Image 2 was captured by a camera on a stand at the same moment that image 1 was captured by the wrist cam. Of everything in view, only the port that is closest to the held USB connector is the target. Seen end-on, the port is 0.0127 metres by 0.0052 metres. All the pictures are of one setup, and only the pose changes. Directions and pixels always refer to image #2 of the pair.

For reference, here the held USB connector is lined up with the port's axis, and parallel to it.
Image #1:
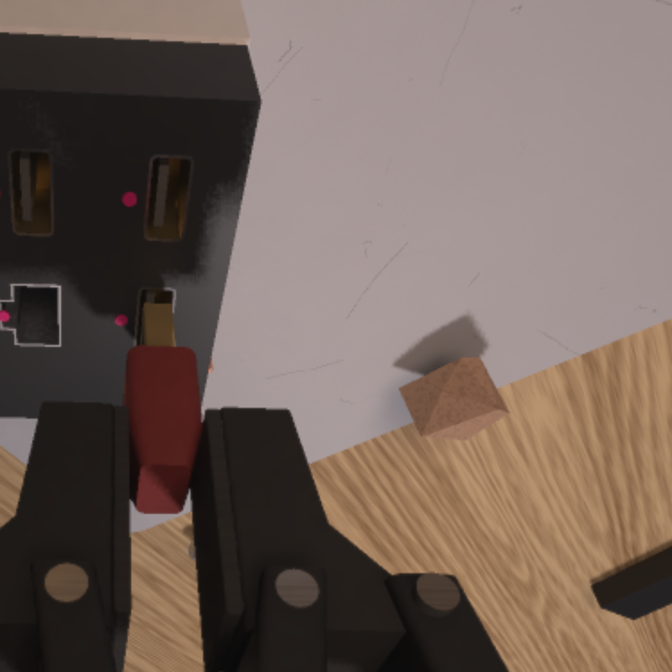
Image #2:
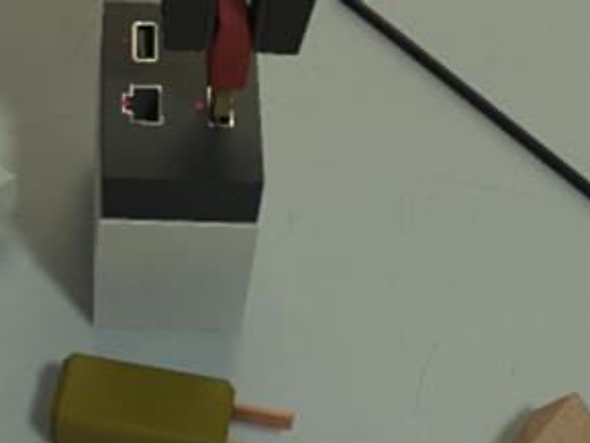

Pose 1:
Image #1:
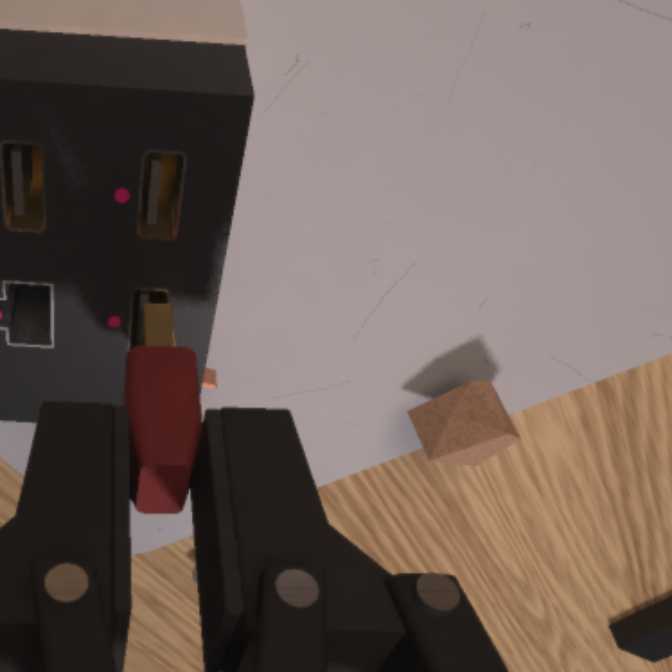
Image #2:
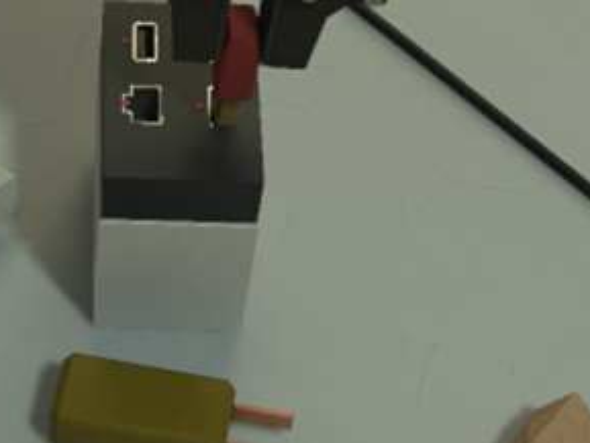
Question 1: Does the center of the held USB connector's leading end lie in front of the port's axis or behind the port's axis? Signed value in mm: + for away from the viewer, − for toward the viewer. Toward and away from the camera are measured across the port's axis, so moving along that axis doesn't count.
-0.8

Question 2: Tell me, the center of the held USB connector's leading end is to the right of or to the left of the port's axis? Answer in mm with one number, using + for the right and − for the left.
1.3

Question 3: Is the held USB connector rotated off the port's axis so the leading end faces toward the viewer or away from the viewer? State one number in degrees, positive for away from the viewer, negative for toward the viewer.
2

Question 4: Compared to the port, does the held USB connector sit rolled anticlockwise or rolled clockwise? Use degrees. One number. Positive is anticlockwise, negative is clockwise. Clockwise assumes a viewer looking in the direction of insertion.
0

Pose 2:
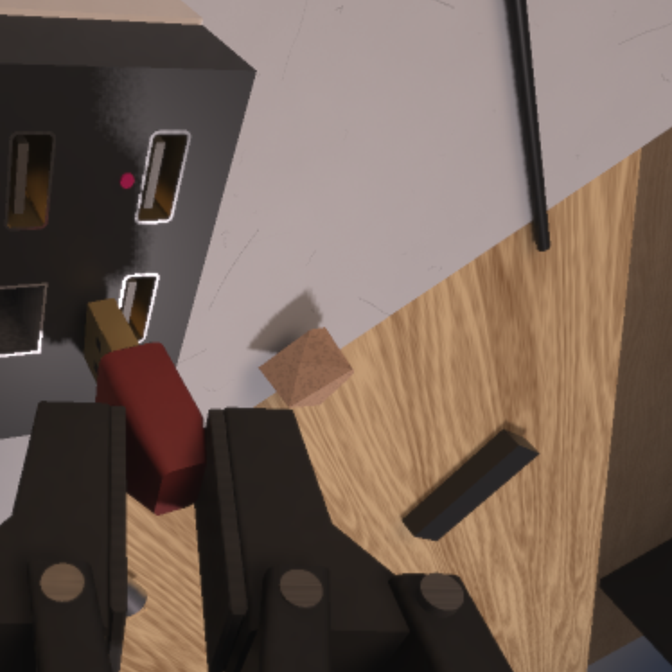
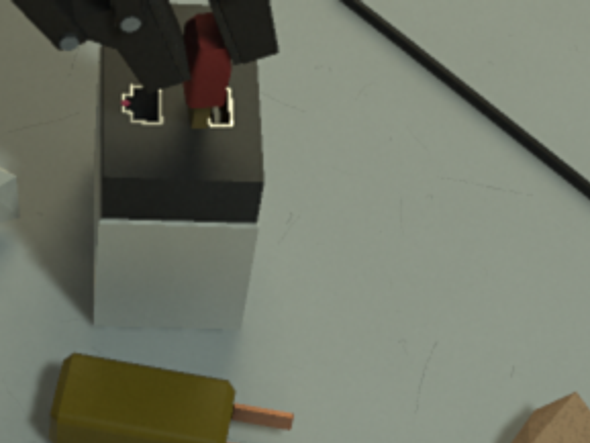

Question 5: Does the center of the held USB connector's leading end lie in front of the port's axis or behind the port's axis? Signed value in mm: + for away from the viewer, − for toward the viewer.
-2.8

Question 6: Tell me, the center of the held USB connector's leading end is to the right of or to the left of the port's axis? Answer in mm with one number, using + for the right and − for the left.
-6.0

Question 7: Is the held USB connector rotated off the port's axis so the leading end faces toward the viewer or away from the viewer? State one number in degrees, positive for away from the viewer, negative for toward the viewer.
7

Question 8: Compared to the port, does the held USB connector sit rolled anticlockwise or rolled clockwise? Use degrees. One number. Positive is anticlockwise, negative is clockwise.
7
